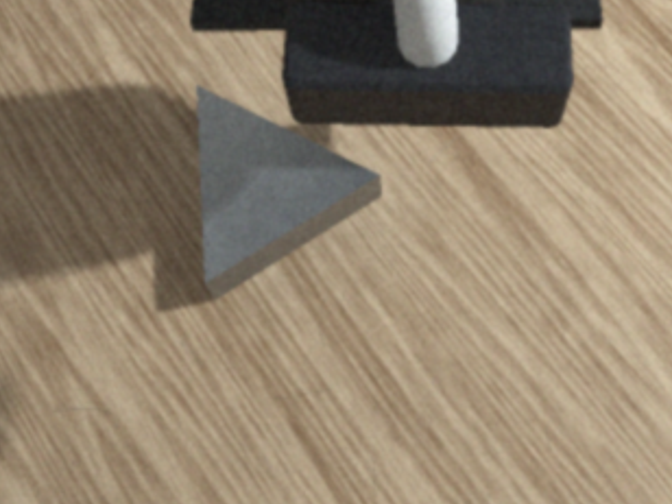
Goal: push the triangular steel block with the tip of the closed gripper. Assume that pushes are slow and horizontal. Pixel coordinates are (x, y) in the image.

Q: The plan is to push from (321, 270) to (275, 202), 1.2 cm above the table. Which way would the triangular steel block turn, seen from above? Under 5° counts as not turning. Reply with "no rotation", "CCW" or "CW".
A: no rotation
